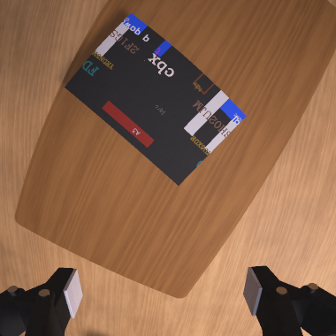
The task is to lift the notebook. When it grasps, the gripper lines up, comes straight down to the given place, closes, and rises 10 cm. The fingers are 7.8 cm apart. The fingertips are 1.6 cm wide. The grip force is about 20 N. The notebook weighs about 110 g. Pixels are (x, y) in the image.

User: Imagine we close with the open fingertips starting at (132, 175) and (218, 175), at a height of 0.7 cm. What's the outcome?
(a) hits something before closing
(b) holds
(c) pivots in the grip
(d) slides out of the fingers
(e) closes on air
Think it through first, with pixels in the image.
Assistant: Way in: clear.
The fingers overlap it by 0.5 cm from their tips.
They meet a corner or a slope.
That's too steep for friction to hold.
Answer: d
